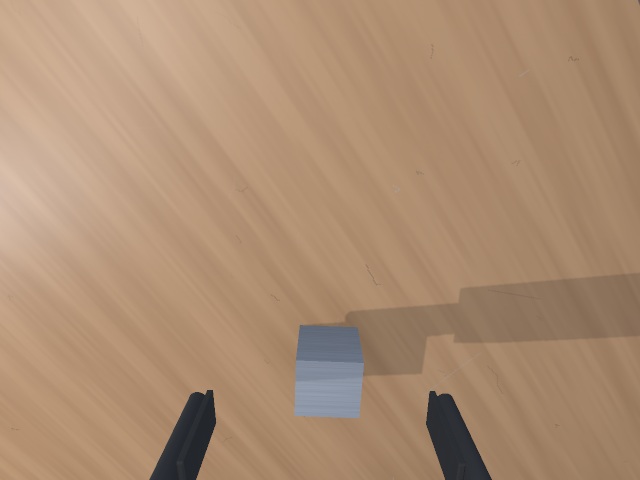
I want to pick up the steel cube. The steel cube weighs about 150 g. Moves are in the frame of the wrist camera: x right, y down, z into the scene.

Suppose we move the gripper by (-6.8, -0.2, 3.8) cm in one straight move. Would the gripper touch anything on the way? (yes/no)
yes

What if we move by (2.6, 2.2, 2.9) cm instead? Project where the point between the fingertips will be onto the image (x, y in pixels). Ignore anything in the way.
(381, 428)

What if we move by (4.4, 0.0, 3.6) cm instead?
(420, 370)

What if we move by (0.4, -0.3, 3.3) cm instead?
(330, 365)

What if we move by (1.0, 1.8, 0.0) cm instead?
(349, 458)

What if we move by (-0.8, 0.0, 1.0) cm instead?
(298, 394)

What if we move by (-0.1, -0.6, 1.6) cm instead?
(318, 373)
